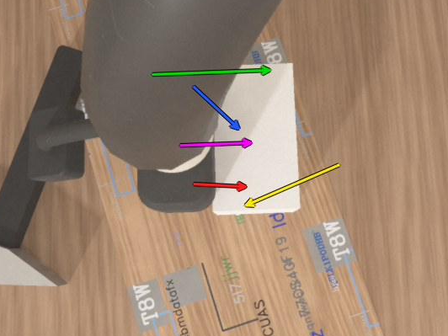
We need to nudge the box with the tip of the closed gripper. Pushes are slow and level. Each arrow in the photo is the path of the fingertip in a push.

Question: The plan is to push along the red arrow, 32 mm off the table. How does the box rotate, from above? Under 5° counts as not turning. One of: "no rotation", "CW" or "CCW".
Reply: CCW
